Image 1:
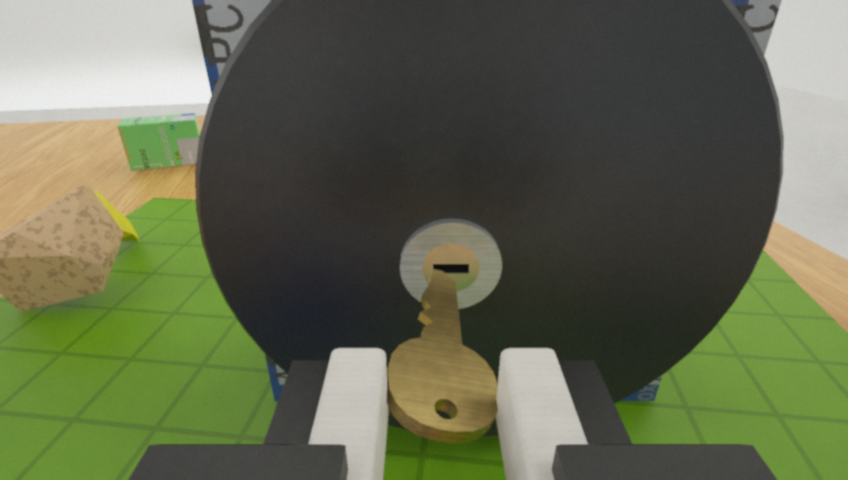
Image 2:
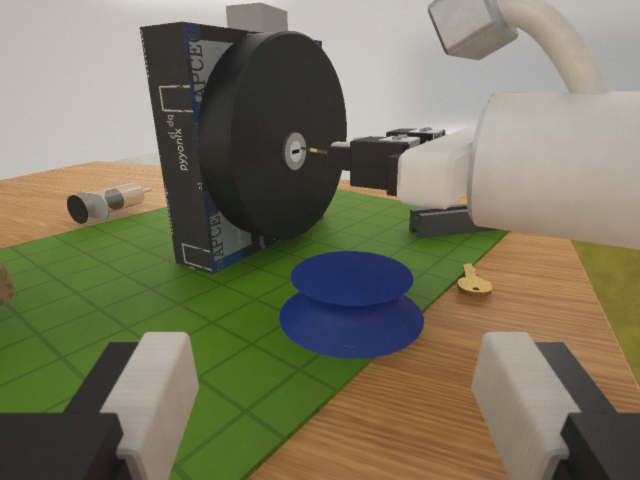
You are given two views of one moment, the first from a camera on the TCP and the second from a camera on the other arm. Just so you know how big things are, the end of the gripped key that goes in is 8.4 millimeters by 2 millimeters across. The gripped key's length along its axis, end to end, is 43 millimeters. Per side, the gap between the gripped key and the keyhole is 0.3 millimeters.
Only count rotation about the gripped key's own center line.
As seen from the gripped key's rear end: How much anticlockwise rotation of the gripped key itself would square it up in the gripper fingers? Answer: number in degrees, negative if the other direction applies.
15
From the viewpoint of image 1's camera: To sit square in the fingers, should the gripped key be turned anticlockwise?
Yes
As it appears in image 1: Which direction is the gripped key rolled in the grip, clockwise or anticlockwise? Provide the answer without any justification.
Clockwise
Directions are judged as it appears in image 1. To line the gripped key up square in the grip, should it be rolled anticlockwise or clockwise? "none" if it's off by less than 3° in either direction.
Anticlockwise
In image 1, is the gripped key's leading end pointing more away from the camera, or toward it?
Away
